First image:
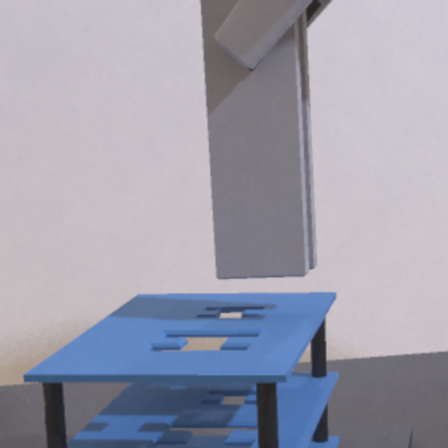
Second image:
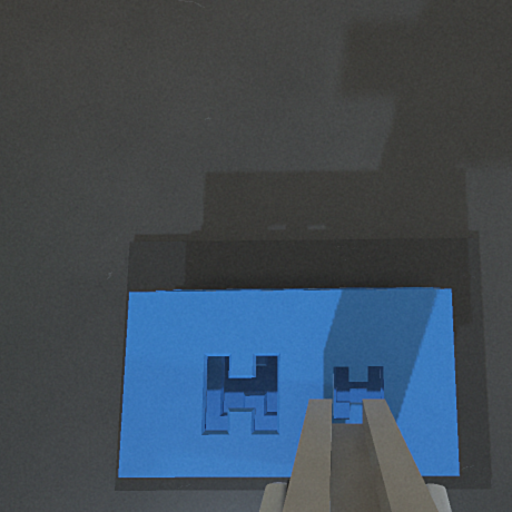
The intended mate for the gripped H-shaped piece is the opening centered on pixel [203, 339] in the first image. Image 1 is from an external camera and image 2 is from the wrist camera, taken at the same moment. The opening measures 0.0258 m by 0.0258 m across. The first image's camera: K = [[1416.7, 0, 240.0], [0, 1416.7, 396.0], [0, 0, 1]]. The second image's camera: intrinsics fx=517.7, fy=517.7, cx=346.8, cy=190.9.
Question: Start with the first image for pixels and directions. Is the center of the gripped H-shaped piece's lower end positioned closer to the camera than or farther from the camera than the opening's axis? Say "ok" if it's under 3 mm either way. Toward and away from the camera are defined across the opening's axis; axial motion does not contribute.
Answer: Farther

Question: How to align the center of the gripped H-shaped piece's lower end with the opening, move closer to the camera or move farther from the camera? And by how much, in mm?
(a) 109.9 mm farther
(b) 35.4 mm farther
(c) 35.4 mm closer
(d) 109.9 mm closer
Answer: c

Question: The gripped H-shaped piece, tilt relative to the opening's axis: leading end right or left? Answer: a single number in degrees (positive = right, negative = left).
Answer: +1

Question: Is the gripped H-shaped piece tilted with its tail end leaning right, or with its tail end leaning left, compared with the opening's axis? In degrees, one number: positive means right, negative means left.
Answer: -1

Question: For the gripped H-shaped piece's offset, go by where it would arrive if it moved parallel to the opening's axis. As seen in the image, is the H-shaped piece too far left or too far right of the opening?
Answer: Too far right

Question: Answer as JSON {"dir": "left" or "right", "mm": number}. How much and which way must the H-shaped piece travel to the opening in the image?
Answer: {"dir": "left", "mm": 18.6}

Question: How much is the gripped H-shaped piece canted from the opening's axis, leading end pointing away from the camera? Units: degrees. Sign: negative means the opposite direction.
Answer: -3

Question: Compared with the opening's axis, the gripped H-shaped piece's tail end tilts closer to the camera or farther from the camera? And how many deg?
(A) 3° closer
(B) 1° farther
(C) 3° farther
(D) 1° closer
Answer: C
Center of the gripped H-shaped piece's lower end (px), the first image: (268, 273)
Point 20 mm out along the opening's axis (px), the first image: (200, 265)
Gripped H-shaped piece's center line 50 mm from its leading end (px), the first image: (259, 96)
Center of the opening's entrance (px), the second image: (241, 393)
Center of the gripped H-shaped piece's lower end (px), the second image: (346, 439)
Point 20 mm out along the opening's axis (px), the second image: (227, 407)
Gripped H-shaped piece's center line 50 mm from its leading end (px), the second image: (351, 497)
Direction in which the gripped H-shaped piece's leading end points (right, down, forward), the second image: [-0.02, 0.19, 0.98]
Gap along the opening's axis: 12.0 mm
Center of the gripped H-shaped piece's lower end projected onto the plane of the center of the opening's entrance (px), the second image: (347, 428)
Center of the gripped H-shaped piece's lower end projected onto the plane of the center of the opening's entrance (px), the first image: (269, 314)

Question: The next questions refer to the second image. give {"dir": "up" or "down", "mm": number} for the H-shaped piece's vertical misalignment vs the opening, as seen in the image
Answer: {"dir": "down", "mm": 11.8}

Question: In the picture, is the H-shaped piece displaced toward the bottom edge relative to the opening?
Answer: Yes

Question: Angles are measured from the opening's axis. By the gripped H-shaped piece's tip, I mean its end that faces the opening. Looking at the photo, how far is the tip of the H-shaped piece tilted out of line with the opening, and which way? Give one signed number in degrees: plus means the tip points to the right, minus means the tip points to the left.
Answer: -2°

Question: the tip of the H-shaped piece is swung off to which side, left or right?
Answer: left
